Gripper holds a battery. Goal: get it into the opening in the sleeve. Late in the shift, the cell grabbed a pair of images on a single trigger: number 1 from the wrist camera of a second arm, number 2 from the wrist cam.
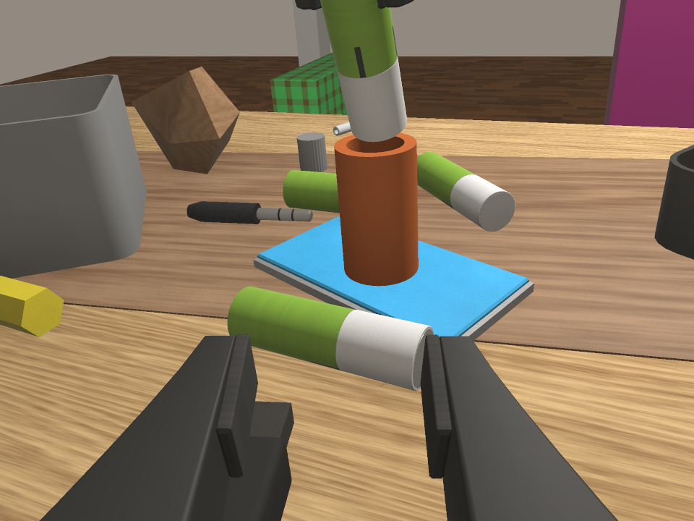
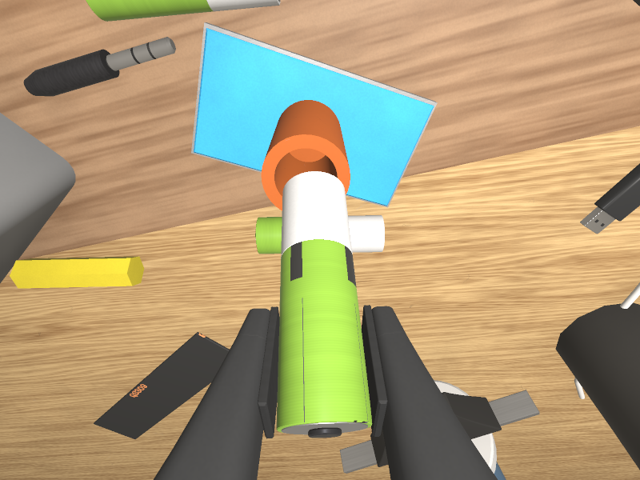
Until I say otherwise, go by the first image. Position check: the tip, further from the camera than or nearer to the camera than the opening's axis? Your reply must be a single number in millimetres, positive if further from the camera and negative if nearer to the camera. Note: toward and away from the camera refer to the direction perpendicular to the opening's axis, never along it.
-2.9
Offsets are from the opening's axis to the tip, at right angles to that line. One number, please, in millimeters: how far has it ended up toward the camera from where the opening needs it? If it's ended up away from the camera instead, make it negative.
+2.9 mm
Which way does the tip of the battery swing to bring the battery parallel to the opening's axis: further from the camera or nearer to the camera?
nearer
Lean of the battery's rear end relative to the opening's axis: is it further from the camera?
no
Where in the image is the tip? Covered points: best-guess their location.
(379, 124)
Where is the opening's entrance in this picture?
(375, 143)
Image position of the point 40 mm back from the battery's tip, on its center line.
(359, 22)
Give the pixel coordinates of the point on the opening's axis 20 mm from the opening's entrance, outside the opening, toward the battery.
(372, 90)
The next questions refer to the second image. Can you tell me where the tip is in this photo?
(313, 193)
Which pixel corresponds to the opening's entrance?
(305, 179)
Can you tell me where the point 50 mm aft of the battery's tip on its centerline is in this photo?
(320, 339)
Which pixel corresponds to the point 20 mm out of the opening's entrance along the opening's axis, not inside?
(304, 205)
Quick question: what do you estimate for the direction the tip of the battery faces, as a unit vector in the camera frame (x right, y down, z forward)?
[-0.04, -0.82, 0.58]
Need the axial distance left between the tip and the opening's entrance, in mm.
7.8 mm
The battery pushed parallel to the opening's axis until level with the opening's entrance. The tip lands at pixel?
(314, 183)
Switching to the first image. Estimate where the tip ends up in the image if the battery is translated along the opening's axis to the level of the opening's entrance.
(380, 145)
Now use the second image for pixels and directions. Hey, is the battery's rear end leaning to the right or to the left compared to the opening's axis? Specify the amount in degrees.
right, 3 degrees
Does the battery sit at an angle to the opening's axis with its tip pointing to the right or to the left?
left
